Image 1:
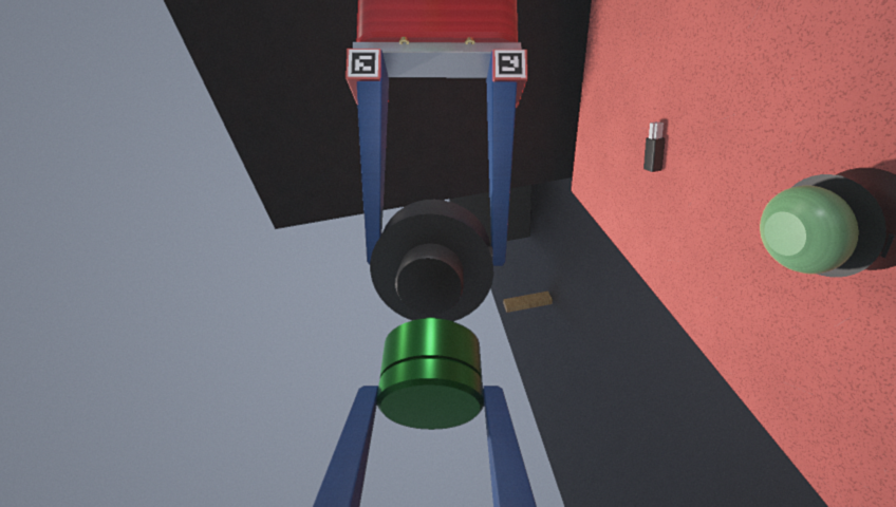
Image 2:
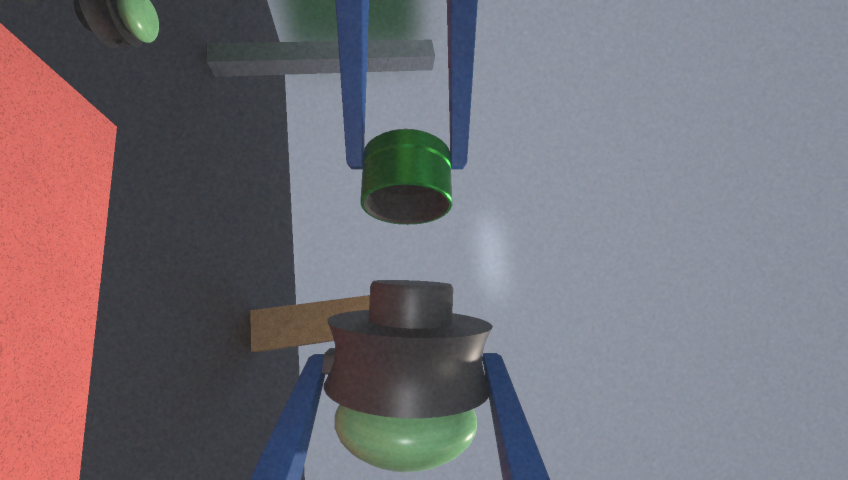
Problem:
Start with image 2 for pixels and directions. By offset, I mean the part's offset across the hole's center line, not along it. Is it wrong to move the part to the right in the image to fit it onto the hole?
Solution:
Yes

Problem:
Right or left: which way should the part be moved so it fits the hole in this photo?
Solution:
left

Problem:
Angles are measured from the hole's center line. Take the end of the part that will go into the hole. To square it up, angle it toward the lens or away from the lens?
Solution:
Away from the lens

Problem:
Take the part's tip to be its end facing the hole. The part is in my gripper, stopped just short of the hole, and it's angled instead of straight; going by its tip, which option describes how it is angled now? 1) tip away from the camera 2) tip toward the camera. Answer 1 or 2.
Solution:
2

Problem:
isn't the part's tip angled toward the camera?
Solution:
yes

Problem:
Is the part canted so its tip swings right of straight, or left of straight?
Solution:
Right

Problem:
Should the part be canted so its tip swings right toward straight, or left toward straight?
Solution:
Left
